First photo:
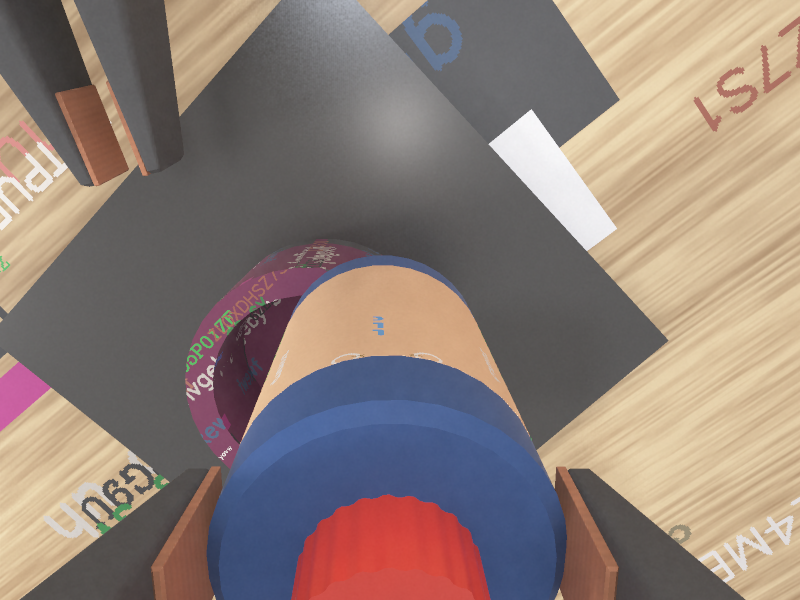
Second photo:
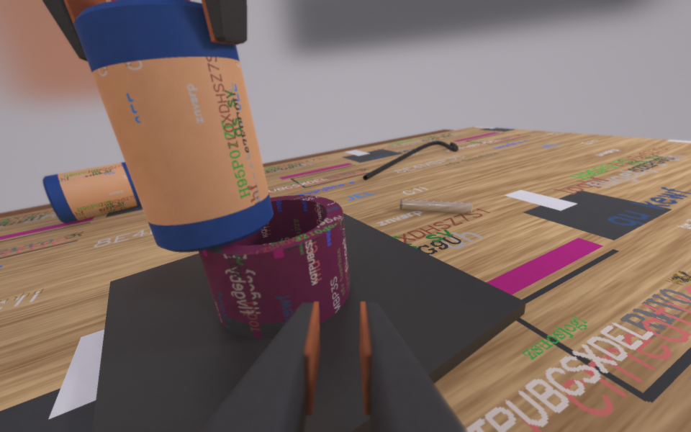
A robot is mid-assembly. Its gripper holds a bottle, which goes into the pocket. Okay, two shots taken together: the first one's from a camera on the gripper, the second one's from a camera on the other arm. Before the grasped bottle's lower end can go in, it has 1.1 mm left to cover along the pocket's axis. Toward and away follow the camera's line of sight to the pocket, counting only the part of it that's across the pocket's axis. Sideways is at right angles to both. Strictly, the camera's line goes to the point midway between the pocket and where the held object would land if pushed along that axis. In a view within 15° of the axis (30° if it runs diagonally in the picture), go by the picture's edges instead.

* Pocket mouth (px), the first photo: (311, 390)
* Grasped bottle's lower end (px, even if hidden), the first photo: (382, 344)
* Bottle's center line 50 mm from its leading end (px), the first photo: (385, 457)
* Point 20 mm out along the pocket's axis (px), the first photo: (298, 428)
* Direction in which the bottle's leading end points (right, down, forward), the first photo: [-0.04, -0.30, 0.95]
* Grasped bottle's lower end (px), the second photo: (219, 228)
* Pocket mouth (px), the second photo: (271, 218)
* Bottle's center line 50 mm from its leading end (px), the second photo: (182, 102)
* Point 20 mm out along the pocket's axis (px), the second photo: (262, 175)
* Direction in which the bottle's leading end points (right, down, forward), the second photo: [0.13, 0.93, 0.35]
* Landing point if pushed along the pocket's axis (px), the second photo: (219, 231)
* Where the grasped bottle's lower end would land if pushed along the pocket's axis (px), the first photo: (382, 343)
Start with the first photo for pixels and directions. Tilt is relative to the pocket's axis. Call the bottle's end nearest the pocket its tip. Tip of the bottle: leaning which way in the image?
Left
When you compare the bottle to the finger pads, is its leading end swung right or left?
Left
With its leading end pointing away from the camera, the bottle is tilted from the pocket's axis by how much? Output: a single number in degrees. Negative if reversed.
-1
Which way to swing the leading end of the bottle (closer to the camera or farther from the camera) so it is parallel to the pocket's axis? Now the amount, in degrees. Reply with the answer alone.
Farther, 1 degree
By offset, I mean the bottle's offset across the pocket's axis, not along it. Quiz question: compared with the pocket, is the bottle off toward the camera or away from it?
Toward it
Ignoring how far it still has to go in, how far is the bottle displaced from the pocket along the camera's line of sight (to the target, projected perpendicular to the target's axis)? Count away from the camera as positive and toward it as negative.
-16.3 mm
